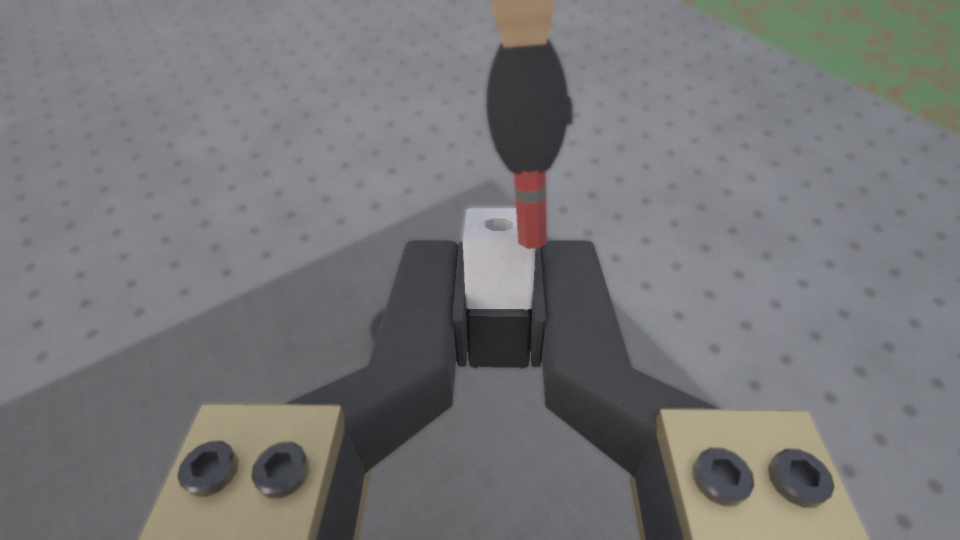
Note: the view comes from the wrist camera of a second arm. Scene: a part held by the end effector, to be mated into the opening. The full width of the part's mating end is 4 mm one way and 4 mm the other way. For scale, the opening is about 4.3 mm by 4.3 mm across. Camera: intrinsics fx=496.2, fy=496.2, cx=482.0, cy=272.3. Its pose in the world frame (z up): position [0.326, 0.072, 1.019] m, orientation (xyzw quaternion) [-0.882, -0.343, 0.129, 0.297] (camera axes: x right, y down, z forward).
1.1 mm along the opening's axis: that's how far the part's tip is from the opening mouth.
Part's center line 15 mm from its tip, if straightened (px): (537, 134)

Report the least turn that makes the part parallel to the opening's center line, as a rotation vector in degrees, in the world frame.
[-8, -2, -1]
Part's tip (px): (532, 240)

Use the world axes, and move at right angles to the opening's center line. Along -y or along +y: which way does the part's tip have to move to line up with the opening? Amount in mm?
2 mm +y
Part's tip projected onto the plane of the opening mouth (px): (532, 246)
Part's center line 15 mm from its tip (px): (528, 140)
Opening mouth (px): (499, 223)

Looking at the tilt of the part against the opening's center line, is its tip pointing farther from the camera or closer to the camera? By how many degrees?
7° farther

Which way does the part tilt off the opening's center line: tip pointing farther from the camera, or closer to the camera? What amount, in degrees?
7° farther
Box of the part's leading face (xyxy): [518, 231, 547, 249]

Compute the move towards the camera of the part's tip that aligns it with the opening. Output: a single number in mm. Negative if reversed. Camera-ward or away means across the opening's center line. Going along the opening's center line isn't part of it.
-7

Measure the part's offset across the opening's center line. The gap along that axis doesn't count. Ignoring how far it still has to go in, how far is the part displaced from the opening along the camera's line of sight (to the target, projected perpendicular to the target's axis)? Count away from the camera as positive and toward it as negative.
-7 mm

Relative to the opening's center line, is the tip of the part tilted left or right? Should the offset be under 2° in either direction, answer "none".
Right

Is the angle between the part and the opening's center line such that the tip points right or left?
Right

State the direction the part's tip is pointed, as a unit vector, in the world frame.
[0.19, -0.10, -0.98]

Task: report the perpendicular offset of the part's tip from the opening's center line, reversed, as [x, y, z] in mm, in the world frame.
[-7.8, 1.8, -2.2]

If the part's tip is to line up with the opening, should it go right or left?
Left

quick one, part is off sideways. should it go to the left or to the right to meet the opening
to the left

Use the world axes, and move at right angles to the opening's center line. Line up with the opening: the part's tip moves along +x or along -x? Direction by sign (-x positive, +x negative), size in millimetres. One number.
+8
